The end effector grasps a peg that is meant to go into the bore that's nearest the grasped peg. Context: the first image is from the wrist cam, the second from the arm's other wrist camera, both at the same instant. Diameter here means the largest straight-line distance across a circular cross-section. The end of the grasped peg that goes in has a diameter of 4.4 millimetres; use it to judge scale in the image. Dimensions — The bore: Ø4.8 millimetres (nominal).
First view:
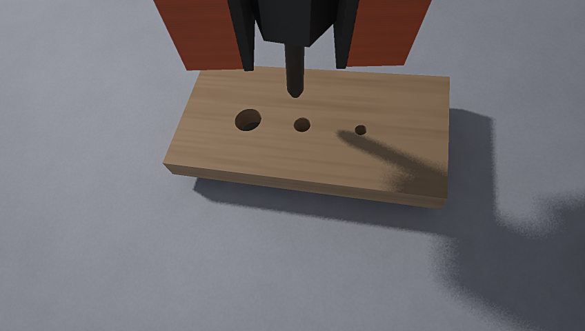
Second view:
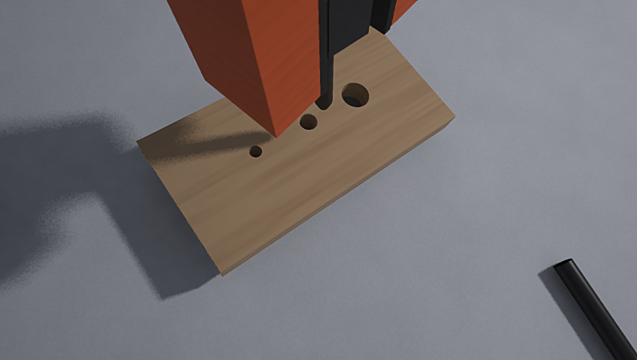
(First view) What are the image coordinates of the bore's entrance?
(302, 124)

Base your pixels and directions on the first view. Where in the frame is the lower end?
(295, 93)

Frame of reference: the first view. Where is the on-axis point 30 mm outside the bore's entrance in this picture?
(285, 47)

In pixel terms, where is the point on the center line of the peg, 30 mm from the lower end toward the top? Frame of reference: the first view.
(293, 10)

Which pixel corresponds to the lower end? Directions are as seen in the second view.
(323, 105)

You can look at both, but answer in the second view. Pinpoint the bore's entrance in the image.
(308, 121)

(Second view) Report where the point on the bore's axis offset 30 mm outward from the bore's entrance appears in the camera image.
(328, 48)

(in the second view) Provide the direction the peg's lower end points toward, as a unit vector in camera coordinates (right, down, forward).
[0.02, 0.36, 0.93]

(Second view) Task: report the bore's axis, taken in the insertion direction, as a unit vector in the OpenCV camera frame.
[-0.16, 0.36, 0.92]

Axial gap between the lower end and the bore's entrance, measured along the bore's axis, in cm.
1.08 cm

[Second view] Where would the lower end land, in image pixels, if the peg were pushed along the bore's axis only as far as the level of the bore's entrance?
(316, 126)

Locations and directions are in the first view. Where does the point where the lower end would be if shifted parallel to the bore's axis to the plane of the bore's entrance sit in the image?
(300, 117)

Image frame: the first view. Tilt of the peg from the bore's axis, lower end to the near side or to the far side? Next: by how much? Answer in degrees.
far side, 9°

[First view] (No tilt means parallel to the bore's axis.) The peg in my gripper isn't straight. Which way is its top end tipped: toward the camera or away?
Toward the camera.

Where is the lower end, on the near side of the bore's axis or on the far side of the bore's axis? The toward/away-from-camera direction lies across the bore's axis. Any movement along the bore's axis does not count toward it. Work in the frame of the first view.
far side
